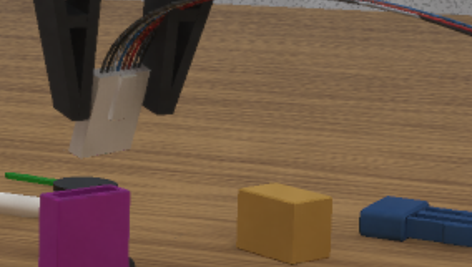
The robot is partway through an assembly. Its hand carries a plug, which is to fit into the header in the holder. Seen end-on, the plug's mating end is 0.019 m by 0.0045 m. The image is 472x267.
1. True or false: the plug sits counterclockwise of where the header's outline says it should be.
True.
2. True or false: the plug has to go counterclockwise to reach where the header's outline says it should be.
False.
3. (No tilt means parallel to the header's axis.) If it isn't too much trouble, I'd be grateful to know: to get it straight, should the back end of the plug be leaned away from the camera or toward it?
Away
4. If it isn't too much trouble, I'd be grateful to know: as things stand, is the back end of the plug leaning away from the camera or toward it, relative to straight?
Toward
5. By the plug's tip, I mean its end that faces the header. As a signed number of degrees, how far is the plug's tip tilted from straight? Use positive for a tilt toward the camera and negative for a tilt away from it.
-11°
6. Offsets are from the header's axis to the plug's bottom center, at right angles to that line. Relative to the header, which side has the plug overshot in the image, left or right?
Right
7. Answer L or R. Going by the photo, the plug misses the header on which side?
R
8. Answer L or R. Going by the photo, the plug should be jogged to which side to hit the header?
L
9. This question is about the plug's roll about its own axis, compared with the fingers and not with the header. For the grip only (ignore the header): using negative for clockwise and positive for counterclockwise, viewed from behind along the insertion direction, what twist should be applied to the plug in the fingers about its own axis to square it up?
-20°
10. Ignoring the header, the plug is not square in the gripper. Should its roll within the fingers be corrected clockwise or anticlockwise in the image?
Clockwise
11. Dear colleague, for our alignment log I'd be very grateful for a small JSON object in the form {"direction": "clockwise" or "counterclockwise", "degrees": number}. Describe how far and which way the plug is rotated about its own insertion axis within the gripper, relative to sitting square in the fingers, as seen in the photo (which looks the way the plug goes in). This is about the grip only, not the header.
{"direction": "counterclockwise", "degrees": 20}
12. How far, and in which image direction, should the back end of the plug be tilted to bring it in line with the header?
12° to the left
